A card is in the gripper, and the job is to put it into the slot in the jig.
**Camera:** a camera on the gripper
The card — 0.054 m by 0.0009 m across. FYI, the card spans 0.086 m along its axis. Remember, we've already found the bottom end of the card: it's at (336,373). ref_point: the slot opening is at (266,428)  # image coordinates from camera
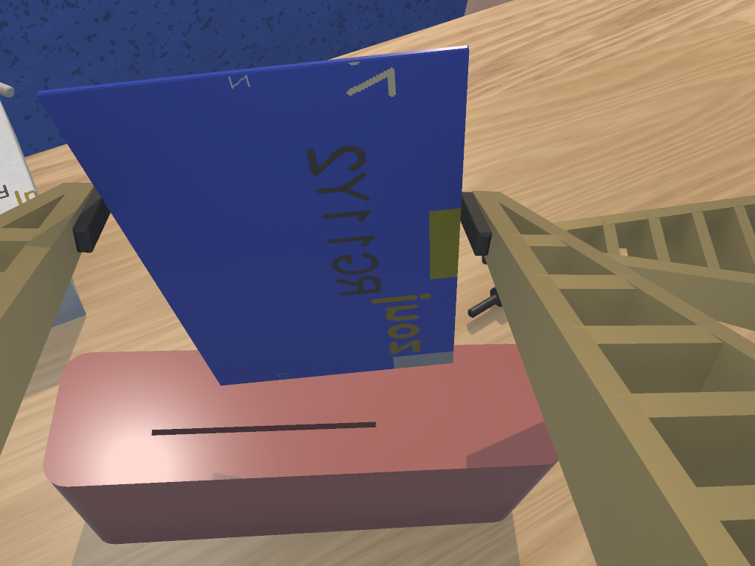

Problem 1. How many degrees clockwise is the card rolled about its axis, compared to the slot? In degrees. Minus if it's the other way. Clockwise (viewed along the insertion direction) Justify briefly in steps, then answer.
Across its tip, its midline runs from (226,383) to (446,362)
Matched to the slot, that would run from (226,384) to (446,361)
So it's rolled about 1° clockwise
Answer: +1

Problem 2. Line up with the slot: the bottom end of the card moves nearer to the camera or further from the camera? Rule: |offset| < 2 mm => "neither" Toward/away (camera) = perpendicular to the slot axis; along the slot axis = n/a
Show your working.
Tip at (336,373), slot at (266,428)
Gap along the axis ≈ 18.7 mm
Pushed straight in, it lands at (332,407)
Its miss has a component of 22.0 px further from the camera
Scale that way ≈ 3.73 px/mm
Offset = 22.0 / 3.73 = 5.9 mm
Answer: nearer

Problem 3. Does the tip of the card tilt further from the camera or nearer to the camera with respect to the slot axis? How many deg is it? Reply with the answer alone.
1 degree further

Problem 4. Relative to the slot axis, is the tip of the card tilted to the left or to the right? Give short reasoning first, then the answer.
Tip at (336,373)
50 mm back along its center line: (300,243)
If it were straight, that would be at (353,237)
The difference has a component of 52.9 px to the left
At about 5.91 px/mm, that's 52.9 / 5.91 = 9.0 mm
Its rear end leans asin(9.0 / 50) = 10° that way, so its tip points to the right
Answer: right

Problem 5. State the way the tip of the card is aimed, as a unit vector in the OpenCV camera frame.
[0.07, 0.55, 0.83]

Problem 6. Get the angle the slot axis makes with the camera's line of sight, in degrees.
23

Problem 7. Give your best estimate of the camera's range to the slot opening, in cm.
17.0 cm

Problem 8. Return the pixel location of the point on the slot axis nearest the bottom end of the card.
(264,395)
